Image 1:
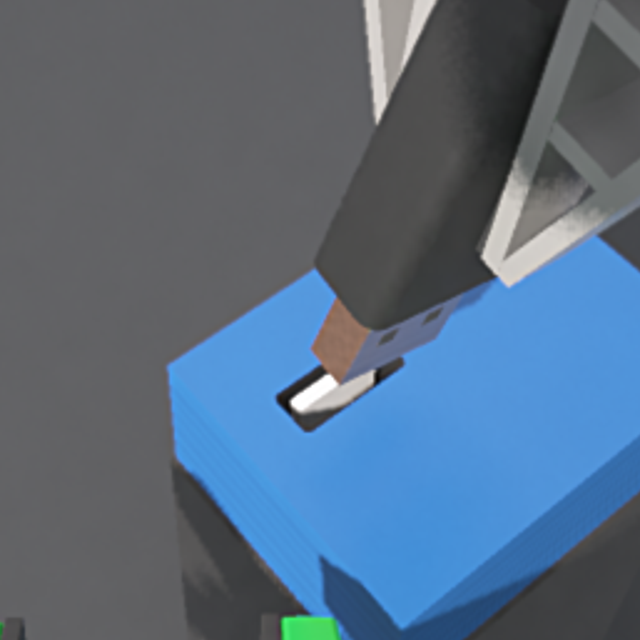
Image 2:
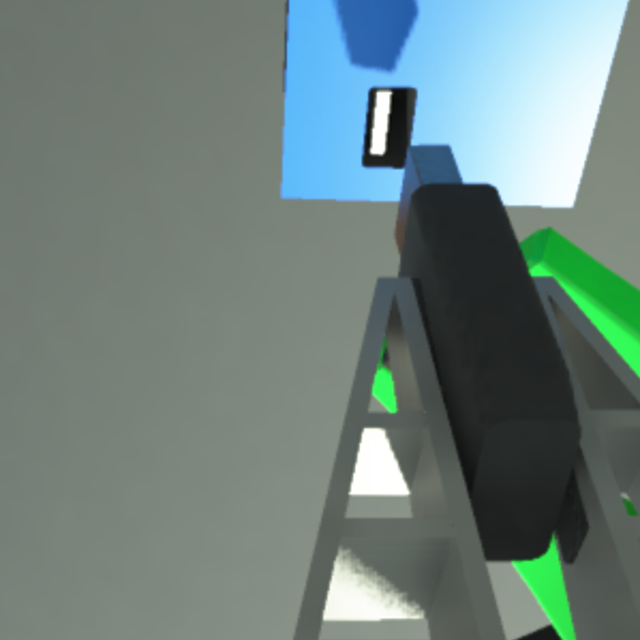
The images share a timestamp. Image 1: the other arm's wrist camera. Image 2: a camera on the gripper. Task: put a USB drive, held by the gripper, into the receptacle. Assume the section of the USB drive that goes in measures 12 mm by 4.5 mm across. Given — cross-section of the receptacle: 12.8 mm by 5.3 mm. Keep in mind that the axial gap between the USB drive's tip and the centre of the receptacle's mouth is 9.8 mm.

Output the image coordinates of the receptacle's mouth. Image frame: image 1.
(340, 380)
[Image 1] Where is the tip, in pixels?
(373, 344)
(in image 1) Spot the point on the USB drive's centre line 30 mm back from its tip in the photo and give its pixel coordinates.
(503, 113)
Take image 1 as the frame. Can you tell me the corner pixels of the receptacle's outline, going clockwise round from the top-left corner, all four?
(271, 397), (372, 327), (408, 363), (307, 435)
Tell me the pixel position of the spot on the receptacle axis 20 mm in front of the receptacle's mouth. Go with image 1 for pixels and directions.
(351, 253)
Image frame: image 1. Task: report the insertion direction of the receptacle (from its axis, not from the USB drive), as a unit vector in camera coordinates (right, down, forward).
[-0.01, 0.63, 0.78]
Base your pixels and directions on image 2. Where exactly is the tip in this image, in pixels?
(421, 190)
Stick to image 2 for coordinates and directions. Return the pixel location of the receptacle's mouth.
(388, 128)
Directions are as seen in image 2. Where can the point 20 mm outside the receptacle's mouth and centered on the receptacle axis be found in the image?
(389, 264)
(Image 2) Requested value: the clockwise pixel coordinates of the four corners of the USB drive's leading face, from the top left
(407, 143), (450, 143), (434, 235), (393, 236)
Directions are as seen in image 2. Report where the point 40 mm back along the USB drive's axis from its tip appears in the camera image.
(503, 449)
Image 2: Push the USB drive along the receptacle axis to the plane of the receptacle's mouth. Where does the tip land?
(419, 126)
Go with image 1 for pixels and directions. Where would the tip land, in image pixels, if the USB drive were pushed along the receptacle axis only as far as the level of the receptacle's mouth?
(367, 401)
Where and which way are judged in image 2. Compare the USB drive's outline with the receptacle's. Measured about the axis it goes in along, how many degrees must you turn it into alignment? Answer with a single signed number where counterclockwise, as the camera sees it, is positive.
+3 degrees
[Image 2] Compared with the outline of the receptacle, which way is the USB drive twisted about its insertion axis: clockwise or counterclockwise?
It's twisted clockwise.
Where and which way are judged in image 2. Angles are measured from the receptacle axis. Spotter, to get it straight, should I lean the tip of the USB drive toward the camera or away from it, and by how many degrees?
Toward the camera, 12°
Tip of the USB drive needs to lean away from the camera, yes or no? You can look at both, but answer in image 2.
No
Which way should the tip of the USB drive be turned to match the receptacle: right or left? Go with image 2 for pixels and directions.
Right
